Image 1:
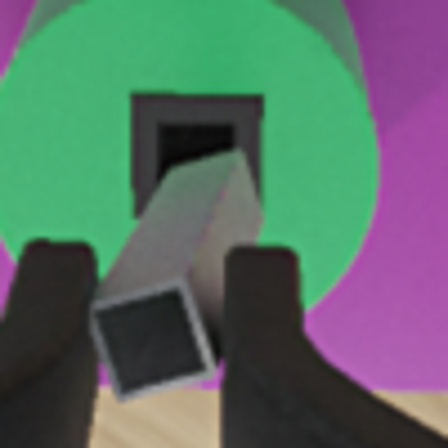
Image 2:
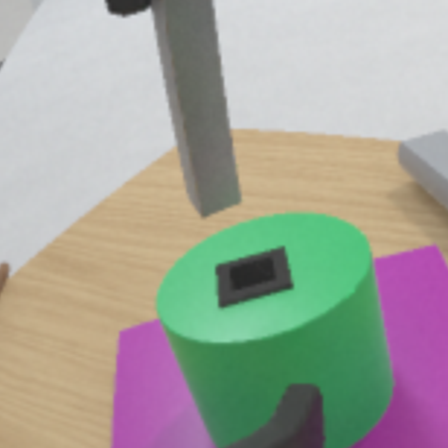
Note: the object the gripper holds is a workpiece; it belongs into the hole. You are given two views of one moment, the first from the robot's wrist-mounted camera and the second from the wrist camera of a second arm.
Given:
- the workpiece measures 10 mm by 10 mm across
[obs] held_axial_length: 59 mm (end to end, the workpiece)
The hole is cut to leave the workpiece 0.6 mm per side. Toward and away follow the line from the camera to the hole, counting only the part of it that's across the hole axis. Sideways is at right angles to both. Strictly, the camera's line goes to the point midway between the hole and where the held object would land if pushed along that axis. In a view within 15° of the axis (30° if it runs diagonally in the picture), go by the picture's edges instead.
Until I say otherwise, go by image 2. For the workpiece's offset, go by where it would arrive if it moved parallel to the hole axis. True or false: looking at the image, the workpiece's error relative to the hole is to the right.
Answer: False

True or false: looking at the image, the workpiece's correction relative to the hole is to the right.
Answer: True

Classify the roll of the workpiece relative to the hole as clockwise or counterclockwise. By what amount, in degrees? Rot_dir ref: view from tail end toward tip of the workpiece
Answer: counterclockwise, 18°

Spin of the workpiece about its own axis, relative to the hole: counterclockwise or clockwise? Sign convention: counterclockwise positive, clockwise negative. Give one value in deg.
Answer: +18

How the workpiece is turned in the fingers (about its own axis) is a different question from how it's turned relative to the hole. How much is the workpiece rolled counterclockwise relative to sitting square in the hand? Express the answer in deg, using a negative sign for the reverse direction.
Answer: +19

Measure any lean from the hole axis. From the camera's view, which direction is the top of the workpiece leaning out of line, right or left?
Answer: Right

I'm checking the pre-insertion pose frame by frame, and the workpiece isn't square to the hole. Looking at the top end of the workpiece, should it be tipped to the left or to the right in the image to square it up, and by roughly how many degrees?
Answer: To the left, about 4°

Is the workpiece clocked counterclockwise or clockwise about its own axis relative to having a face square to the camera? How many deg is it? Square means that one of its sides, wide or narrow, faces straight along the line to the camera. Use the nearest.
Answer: Can't tell exactly from this view: somewhere between 7° clockwise and 24° counterclockwise. A closer look or another angle would help.

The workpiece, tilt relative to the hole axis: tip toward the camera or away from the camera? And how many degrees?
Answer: away, 9°

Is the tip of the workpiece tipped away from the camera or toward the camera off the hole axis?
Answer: away

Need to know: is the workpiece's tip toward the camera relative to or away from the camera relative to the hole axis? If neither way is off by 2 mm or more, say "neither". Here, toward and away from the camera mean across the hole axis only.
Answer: toward

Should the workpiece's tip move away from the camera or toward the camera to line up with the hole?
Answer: away
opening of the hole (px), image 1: (196, 160)
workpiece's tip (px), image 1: (216, 196)
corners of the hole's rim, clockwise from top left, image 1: (155, 121), (236, 123), (235, 198), (157, 197)
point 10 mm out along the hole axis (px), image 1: (194, 186)
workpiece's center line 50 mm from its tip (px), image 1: (163, 312)
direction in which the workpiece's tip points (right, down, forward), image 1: [0.06, -0.34, 0.94]
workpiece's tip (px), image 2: (214, 199)
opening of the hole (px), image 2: (252, 273)
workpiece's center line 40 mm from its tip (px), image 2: (186, 38)
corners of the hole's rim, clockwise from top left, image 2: (229, 267), (271, 256), (276, 279), (231, 291)
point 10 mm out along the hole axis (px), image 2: (242, 239)
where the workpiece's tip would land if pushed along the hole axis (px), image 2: (240, 286)
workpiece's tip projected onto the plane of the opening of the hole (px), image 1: (219, 131)

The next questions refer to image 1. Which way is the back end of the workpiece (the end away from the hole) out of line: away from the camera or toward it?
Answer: Toward it
